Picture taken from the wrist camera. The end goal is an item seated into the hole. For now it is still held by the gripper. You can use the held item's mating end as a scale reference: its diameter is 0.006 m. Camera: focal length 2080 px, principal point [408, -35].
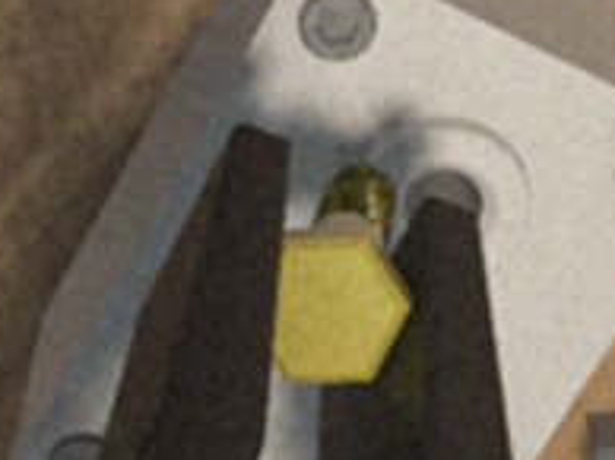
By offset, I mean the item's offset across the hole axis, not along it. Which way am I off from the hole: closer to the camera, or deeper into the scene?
Closer to the camera.

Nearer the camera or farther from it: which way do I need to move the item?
Farther from it.

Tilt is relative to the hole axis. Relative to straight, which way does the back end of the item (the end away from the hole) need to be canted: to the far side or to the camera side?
Far side

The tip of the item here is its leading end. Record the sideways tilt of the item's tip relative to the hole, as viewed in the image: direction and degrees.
Right, 3°

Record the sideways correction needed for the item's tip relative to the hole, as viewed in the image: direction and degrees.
Left, 3°
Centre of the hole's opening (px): [444, 211]
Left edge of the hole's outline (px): [404, 215]
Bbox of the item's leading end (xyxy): [326, 163, 396, 232]
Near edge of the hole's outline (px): [441, 175]
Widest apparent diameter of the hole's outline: 81 px
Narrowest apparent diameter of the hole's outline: 72 px
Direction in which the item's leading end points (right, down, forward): [0.04, -0.08, 1.00]
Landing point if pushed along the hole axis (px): [358, 150]
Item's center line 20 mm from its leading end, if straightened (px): [367, 322]
